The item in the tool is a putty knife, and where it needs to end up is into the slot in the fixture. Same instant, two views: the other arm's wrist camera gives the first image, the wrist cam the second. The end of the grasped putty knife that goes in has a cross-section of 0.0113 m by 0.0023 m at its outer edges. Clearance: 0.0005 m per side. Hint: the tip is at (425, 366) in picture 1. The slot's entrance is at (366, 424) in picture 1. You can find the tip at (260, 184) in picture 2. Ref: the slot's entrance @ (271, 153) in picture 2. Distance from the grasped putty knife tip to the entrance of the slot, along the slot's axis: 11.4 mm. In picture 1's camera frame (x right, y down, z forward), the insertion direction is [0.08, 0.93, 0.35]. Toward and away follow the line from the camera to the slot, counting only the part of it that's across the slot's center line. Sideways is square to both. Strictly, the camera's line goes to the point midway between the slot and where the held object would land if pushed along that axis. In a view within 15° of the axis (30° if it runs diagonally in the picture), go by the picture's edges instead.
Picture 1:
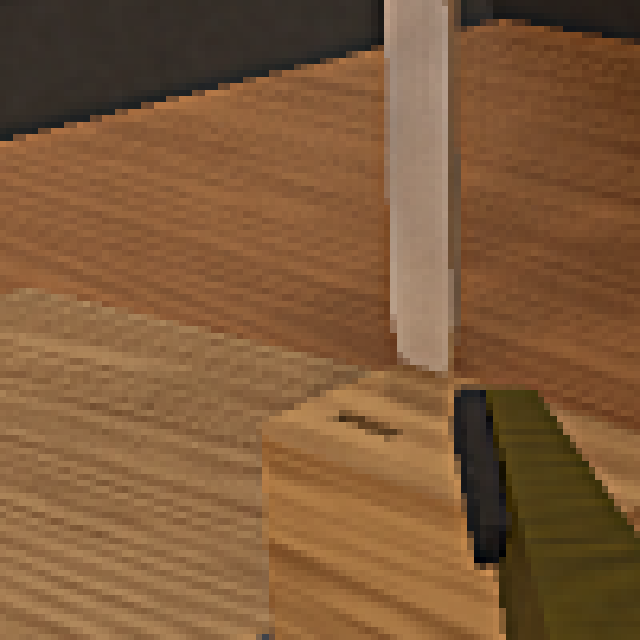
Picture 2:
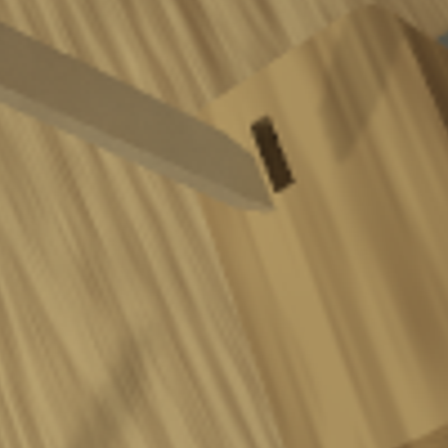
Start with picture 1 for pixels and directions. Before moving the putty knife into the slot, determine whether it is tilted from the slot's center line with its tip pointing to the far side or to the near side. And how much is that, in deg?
1 degree to the far side
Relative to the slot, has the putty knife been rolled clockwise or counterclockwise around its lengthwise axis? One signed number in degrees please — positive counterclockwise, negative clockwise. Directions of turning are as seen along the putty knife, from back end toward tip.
1
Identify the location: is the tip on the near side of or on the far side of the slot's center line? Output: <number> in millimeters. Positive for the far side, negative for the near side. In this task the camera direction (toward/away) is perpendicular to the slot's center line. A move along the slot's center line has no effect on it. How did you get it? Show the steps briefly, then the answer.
Picture 1: tip at (425, 366), slot at (366, 424)
Picture 2: tip at (260, 184), slot at (271, 153)
Let g be the gap along the axis, d the offset away from picture 1's camera, and s the offset to the right in picture 1
s ≈ 9.0 mm
In picture 1 it looks 8.2 mm out along the axis: 0.92 g + 0.4 d - 0.01 s = 8.2
In picture 2 it looks 4.3 mm across the axis (down is positive): -0.99 d - 0.15 s = 4.3
Solving: g = 11.5 mm, d = -5.7 mm
So: -5.7
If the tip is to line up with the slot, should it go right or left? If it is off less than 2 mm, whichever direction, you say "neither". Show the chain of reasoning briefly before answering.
Tip at (425, 366), slot at (366, 424)
Gap along the axis ≈ 11.4 mm
Pushed straight in, it lands at (426, 437)
Its miss has a component of 59.8 px right
Scale that way ≈ 6.66 px/mm
Offset = 59.8 / 6.66 = 9.0 mm
So: Left
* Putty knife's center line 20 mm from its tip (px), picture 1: (424, 236)
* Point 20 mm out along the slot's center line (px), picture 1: (362, 299)
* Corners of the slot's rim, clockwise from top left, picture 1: (329, 417), (344, 411), (404, 431), (389, 438)
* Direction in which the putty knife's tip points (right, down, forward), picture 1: [0.06, 0.93, 0.36]
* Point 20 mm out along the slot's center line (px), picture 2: (191, 112)
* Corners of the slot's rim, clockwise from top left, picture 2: (249, 125), (268, 113), (294, 182), (275, 194)
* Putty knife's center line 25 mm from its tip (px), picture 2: (154, 134)
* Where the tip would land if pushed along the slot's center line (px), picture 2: (305, 206)
